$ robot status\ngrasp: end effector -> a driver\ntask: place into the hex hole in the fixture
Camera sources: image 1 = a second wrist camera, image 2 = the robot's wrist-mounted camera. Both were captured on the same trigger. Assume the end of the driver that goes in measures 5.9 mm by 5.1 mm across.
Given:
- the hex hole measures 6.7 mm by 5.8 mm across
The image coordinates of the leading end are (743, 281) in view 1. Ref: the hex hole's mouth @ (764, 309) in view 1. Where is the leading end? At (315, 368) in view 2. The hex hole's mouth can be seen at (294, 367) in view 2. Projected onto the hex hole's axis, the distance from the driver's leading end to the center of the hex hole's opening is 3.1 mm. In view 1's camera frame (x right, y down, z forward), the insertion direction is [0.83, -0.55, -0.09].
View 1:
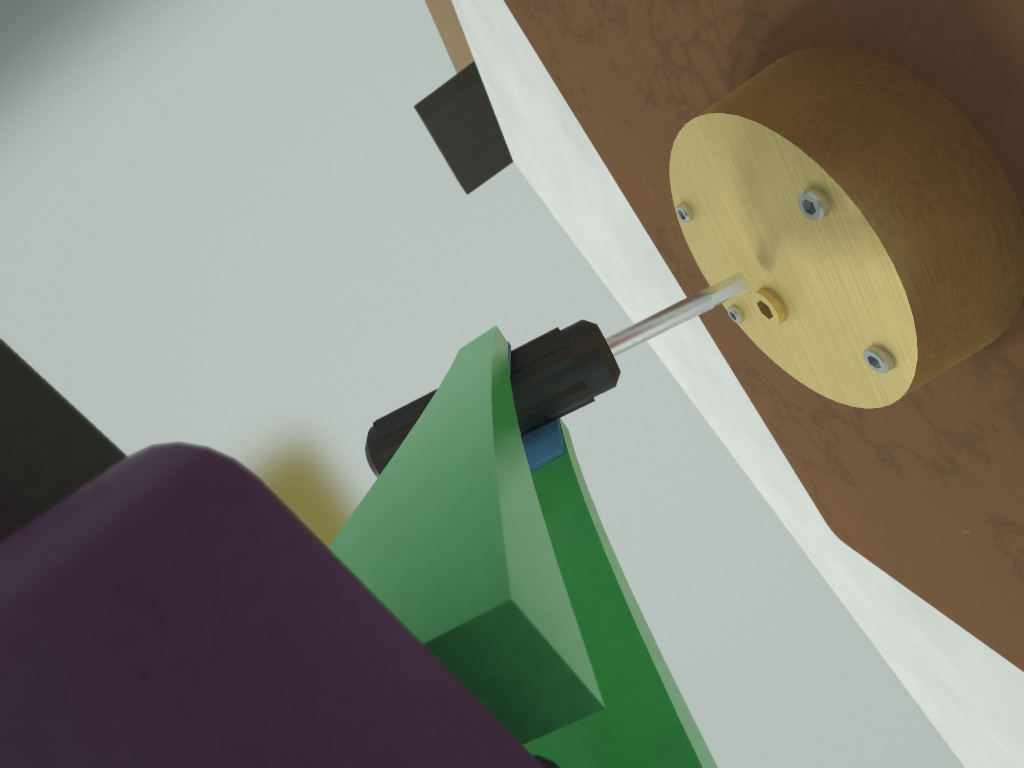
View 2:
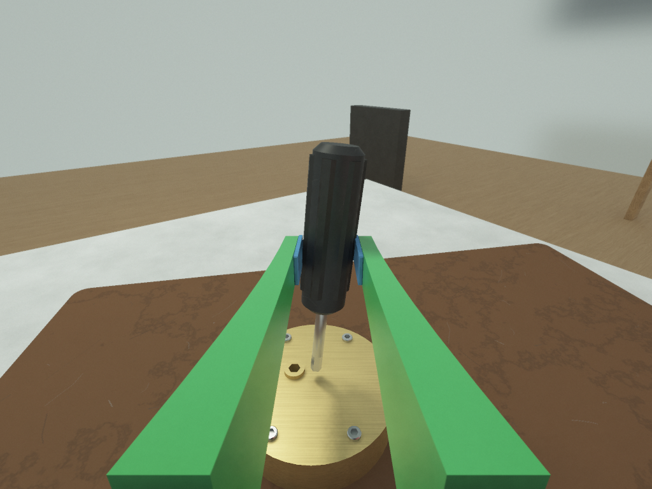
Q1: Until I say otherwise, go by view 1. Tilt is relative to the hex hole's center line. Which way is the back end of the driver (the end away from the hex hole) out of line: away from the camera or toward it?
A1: Away from the camera
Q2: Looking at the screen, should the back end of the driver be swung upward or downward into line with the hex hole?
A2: downward
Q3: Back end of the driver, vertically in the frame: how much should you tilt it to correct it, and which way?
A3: 7°, down
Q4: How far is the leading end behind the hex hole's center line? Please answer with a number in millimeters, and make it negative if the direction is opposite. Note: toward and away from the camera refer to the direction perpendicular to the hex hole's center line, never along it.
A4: -7.9
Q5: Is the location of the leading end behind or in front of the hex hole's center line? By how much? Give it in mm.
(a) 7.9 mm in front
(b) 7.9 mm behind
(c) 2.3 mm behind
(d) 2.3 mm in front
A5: a
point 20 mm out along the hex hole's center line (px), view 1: (704, 349)
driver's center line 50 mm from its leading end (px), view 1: (576, 364)
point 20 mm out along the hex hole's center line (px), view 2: (292, 341)
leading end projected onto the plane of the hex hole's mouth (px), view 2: (316, 372)
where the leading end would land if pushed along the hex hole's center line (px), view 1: (753, 274)
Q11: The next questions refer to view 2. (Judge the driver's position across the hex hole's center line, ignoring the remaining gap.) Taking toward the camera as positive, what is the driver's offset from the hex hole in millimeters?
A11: 4.4 mm
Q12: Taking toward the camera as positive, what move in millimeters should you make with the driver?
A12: -4.4 mm
